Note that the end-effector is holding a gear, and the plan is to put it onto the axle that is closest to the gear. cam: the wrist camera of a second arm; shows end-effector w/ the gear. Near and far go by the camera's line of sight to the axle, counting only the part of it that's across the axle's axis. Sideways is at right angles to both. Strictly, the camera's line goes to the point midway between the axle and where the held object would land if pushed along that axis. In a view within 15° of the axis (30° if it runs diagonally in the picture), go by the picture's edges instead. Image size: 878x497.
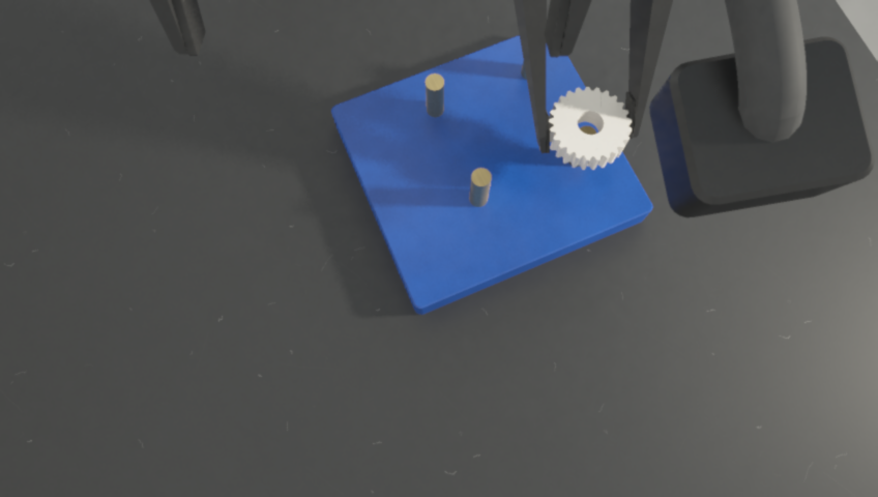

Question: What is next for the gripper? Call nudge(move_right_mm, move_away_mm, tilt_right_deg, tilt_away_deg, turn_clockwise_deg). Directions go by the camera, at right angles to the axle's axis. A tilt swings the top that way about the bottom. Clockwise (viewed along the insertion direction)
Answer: nudge(0.9, 0.6, 0, 0, 0)
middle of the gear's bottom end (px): (585, 133)
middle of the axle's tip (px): (587, 134)
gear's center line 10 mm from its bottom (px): (590, 123)
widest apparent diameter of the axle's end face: 20 px
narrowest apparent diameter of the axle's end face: 17 px
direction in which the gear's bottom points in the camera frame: [0.01, 0.30, 0.95]
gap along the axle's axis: 1.3 mm
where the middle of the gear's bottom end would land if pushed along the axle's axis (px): (585, 134)
